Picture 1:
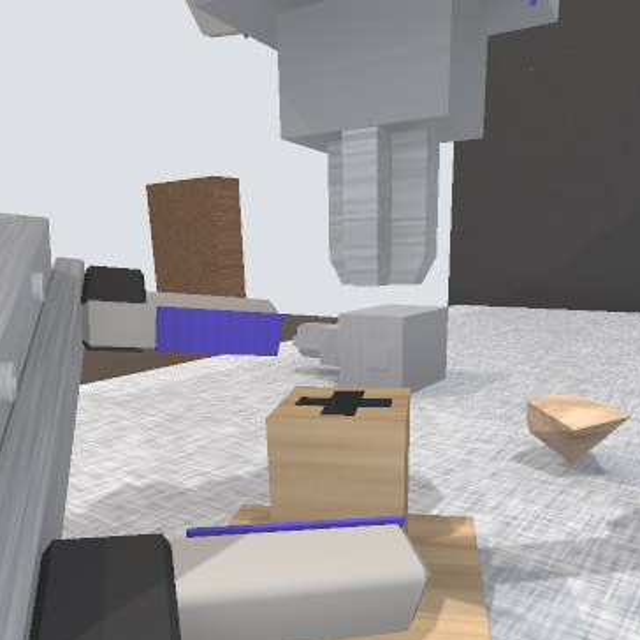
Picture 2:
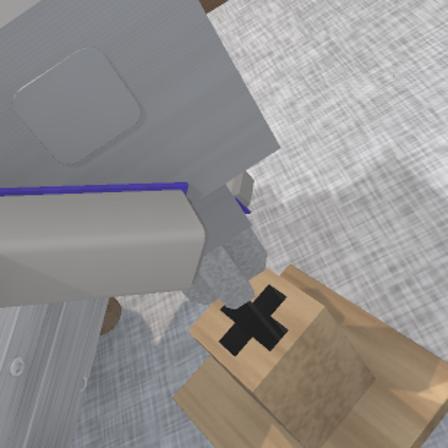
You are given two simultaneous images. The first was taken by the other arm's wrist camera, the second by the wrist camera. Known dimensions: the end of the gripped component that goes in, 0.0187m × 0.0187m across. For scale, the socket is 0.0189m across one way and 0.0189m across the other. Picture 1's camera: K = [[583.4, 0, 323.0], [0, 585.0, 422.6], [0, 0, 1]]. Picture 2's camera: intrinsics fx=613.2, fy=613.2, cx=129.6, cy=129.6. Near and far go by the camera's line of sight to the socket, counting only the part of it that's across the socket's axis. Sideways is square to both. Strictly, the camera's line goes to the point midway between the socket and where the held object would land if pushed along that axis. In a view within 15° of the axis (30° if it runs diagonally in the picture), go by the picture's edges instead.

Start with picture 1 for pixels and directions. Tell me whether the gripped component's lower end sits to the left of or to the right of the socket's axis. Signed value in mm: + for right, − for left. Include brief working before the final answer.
Lower end at x=381, y=284, socket at x=344, y=402
Gap along the axis ≈ 22.6 mm
Pushed straight in, it lands at x=381, y=401
Its miss has a component of 37.2 px right
Scale that way ≈ 5.05 px/mm
Offset = 37.2 / 5.05 = 7.4 mm
=> 7.4
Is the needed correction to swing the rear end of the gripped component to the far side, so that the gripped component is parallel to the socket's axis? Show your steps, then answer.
Lower end at x=381, y=284
30 mm back along its center line: x=383, y=106
If it were straight, that would be at x=382, y=105
The difference has a component of 1.4 px to the far side
At about 1.32 px/mm, that's 1.4 / 1.32 = 1.1 mm
Its rear end leans asin(1.1 / 30) = 2° that way, so its lower end points to the near side
=> no
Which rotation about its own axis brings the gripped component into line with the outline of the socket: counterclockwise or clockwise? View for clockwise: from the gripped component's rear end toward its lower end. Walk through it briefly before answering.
Across its lower end, its midline runs from x=348, y=284 to x=417, y=284
Matched to the socket, that would run from x=344, y=285 to x=419, y=284
So it's rolled about 19° clockwise
=> counterclockwise
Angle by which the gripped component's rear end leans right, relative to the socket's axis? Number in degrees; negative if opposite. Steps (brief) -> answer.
Lower end at x=381, y=284
30 mm back along its center line: x=383, y=106
If it were straight, that would be at x=382, y=105
The difference has a component of 0.6 px right
At about 5.83 px/mm, that's 0.6 / 5.83 = 0.1 mm
Its rear end leans asin(0.1 / 30) = 0° that way
=> 0
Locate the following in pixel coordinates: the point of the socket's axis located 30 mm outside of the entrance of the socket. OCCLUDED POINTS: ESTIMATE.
x=341, y=243
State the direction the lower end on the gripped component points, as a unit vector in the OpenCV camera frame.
[0.02, 0.97, 0.26]
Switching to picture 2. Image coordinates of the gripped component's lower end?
x=232, y=280
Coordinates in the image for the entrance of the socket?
x=252, y=319
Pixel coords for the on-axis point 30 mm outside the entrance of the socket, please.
x=193, y=248
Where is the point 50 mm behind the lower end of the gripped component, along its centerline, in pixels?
x=109, y=113
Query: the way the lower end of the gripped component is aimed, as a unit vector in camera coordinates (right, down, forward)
[0.51, 0.69, 0.51]
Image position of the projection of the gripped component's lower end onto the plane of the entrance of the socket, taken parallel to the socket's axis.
x=275, y=332
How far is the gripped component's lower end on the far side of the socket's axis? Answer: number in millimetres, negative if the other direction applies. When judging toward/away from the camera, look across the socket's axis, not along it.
-7.0
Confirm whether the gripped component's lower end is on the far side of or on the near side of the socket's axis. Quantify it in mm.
near side, 7.0 mm
